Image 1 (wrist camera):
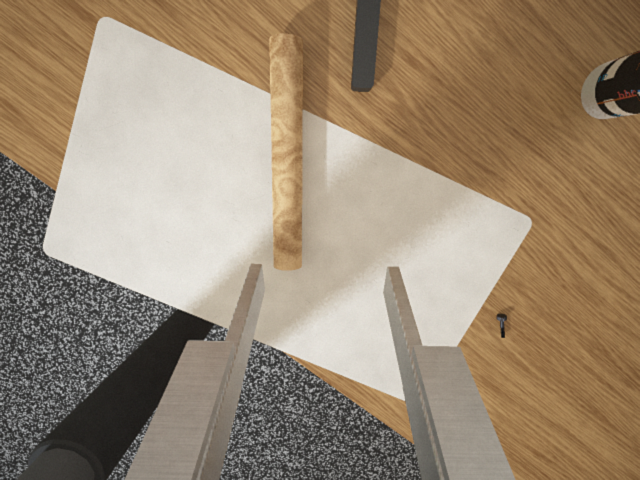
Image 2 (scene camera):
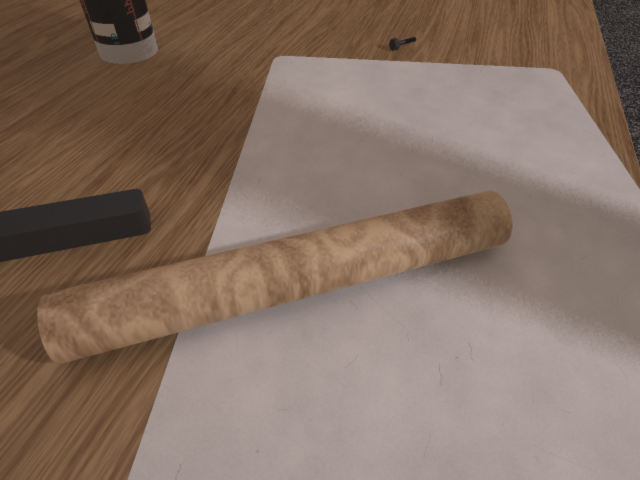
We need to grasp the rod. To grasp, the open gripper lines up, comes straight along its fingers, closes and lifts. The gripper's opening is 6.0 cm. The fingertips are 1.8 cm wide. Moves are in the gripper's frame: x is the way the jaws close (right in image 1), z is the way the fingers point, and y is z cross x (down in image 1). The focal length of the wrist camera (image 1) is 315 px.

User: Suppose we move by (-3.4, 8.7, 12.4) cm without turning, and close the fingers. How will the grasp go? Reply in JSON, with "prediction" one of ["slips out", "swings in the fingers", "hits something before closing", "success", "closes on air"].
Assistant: {"prediction": "success"}
